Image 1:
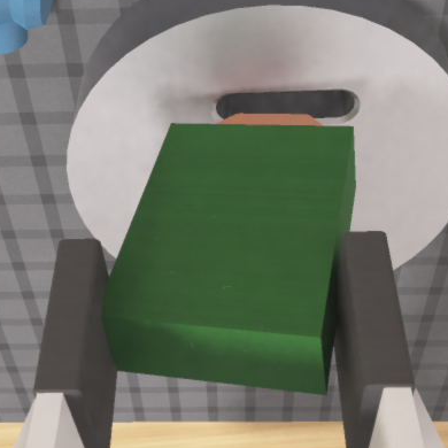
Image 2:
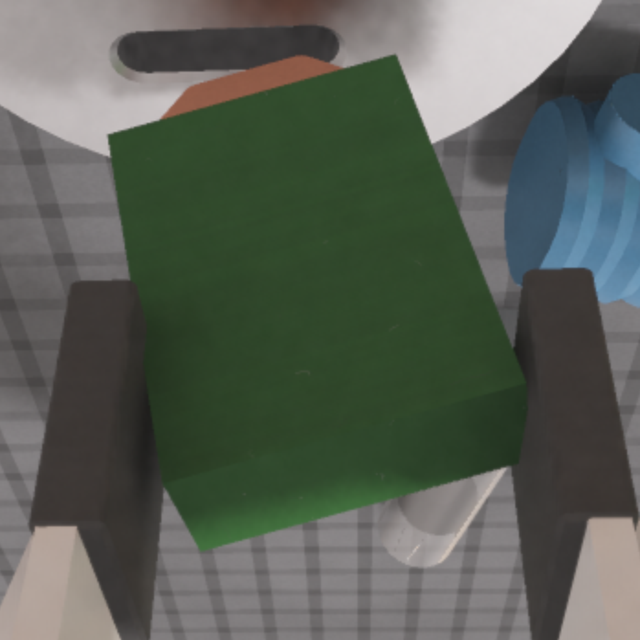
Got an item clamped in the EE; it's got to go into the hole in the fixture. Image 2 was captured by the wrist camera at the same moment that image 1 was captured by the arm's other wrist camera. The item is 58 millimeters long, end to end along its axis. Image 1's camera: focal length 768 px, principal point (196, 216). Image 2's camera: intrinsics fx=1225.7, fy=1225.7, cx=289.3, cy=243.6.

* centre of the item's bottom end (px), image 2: (248, 81)
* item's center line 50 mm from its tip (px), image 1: (221, 314)
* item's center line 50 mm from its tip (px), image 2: (336, 403)
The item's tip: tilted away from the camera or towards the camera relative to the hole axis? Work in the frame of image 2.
away
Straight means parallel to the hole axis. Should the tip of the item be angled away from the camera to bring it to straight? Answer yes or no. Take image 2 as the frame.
no
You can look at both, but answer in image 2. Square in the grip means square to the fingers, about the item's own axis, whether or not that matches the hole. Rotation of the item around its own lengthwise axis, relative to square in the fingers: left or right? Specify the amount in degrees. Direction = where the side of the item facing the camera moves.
left, 7°
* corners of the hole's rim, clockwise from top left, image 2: (113, 38), (337, 29), (338, 71), (122, 79)
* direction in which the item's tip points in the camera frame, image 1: [0.23, -0.72, 0.66]
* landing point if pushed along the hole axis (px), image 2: (249, 56)
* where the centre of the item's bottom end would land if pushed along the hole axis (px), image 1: (271, 107)
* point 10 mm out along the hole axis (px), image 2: (224, 109)
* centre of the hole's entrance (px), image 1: (285, 108)
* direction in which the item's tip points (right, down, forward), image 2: [-0.20, -0.75, 0.63]
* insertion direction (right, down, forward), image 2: [0.01, -0.78, 0.62]
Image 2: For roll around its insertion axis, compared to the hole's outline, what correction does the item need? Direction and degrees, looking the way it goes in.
Clockwise 7°
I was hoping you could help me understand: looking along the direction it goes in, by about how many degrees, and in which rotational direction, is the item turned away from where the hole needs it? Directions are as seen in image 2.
7° counterclockwise
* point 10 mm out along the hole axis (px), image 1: (288, 139)
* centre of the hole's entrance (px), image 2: (227, 54)
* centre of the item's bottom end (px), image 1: (272, 121)
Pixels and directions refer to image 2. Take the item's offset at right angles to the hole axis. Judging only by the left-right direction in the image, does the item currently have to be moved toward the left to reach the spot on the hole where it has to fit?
Yes
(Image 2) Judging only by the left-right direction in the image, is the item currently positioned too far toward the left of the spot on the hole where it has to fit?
No
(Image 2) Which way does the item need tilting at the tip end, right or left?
Right
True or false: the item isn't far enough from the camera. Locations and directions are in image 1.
True
